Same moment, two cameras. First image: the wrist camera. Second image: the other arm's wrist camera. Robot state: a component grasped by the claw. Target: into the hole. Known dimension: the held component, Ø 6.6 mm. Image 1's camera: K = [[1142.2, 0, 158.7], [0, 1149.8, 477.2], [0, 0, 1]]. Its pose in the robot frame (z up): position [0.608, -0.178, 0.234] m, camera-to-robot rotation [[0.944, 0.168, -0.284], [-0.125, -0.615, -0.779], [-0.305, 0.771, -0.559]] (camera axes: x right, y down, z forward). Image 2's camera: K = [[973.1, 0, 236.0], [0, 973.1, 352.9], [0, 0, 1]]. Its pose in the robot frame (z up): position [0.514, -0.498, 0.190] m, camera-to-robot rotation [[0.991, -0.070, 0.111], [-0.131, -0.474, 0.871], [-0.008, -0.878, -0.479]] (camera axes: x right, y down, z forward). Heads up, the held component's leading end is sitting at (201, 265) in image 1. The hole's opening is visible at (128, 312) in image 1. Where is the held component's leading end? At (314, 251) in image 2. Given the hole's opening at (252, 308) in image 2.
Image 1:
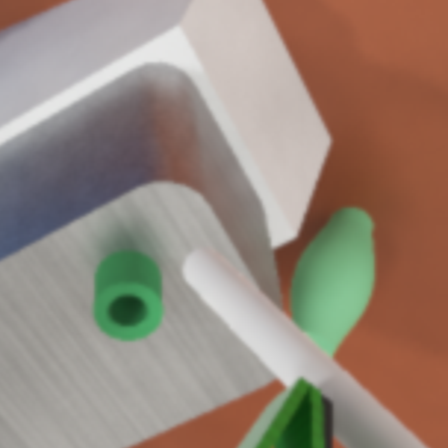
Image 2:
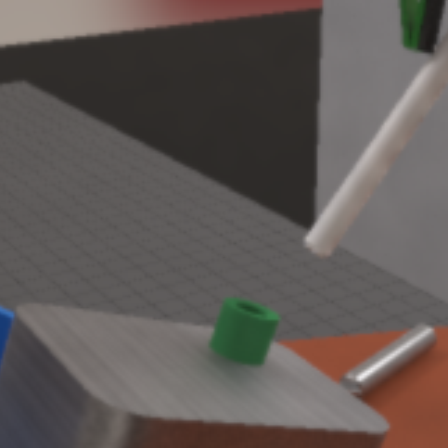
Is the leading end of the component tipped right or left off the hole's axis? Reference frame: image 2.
left
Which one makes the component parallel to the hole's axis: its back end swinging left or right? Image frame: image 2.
left
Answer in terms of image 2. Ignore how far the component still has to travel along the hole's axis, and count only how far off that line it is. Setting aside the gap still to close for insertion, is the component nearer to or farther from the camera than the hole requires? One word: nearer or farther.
farther
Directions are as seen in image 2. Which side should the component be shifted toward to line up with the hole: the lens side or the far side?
the lens side
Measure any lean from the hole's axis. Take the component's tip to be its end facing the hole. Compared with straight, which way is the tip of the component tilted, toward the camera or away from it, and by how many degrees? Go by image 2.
Toward the camera, 14°
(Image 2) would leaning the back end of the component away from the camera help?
no
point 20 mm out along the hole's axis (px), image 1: (128, 382)
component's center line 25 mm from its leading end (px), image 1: (263, 327)
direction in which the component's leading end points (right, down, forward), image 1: [-0.32, -0.49, 0.81]
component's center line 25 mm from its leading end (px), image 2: (377, 159)
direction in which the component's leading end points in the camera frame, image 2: [-0.57, 0.82, 0.04]
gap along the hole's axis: 12.7 mm
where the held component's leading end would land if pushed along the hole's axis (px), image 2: (295, 303)
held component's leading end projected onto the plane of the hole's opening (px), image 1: (197, 223)
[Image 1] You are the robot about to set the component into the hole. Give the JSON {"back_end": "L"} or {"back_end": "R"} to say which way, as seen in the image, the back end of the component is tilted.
{"back_end": "R"}
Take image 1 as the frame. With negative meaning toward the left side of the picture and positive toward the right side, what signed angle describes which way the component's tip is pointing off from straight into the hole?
-18°
